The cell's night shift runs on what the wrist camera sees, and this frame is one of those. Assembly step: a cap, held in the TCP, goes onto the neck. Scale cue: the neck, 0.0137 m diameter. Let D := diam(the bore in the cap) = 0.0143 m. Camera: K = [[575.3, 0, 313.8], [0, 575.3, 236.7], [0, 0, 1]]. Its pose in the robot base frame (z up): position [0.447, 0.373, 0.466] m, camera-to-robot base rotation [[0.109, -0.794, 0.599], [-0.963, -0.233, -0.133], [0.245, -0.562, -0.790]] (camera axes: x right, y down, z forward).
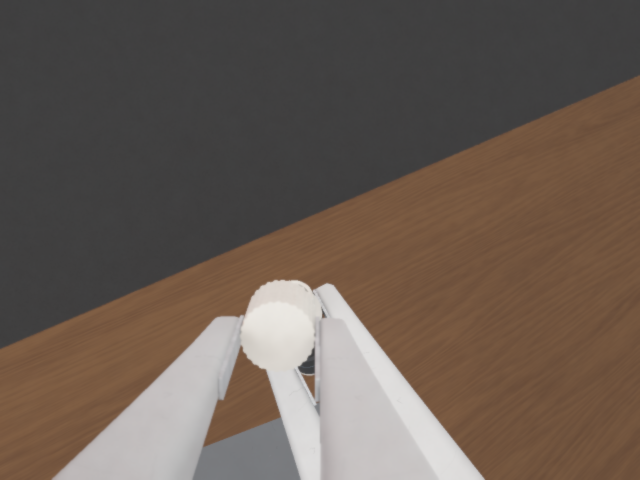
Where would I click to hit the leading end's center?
[281, 311]
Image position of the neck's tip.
[293, 299]
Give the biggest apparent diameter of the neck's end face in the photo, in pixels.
40
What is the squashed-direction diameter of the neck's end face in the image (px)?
38
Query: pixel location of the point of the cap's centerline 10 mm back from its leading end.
[279, 324]
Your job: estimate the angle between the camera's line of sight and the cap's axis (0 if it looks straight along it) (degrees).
21
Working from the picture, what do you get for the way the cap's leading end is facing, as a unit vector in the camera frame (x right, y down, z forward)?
[0.00, -0.22, 0.97]
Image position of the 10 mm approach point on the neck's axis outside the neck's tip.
[290, 289]
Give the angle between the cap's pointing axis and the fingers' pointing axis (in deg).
0
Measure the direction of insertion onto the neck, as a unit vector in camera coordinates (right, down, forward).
[0.05, 0.41, 0.91]
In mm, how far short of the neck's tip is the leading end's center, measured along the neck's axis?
26.5 mm
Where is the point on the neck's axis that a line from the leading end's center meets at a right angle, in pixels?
[286, 271]
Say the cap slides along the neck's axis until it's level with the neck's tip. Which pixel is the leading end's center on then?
[290, 334]
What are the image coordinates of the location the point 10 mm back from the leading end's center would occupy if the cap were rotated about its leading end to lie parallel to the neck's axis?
[278, 301]
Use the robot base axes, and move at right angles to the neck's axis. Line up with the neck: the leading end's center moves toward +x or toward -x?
+x
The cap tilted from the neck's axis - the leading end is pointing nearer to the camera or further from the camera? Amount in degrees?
36° further
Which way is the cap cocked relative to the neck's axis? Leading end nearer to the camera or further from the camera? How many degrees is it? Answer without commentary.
36° further
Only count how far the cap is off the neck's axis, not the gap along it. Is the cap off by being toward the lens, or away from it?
Toward the lens, 11.6 mm.
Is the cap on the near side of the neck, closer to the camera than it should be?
Yes
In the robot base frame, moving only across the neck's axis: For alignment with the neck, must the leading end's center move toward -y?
no
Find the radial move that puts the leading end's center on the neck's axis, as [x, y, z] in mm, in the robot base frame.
[12.2, 1.1, 2.7]
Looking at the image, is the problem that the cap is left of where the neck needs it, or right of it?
It's left of it.
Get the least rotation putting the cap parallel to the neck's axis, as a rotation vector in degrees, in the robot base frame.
[-6, 35, -11]
